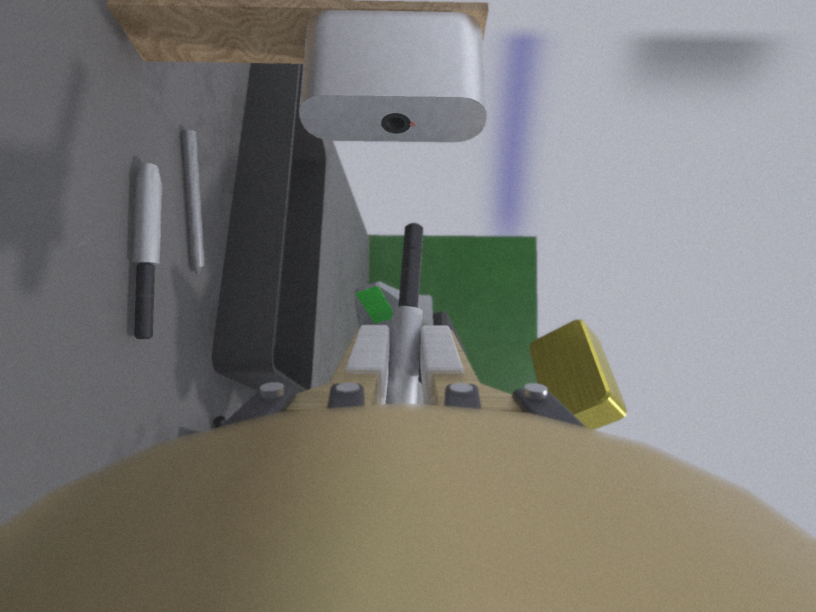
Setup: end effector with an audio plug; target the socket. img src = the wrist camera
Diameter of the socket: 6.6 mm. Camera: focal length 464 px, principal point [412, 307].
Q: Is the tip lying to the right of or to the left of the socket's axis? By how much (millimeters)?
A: right, 6.7 mm
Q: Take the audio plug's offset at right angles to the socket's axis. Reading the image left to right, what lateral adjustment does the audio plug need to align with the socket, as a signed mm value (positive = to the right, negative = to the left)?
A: -6.7 mm
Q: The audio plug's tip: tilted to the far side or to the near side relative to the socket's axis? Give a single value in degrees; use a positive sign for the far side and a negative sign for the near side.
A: -1
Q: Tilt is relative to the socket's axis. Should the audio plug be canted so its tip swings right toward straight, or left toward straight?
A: Left
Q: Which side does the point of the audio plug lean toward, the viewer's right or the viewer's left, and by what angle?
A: The viewer's right, 4°
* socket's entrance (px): [395, 123]
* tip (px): [414, 225]
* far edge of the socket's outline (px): [396, 129]
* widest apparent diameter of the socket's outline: 18 px
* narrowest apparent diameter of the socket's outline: 12 px
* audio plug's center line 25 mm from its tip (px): [408, 295]
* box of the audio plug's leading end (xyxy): [407, 222, 420, 228]
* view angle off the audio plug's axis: 63°
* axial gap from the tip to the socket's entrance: 41.8 mm
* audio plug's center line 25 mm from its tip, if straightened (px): [414, 295]
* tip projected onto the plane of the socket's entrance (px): [414, 123]
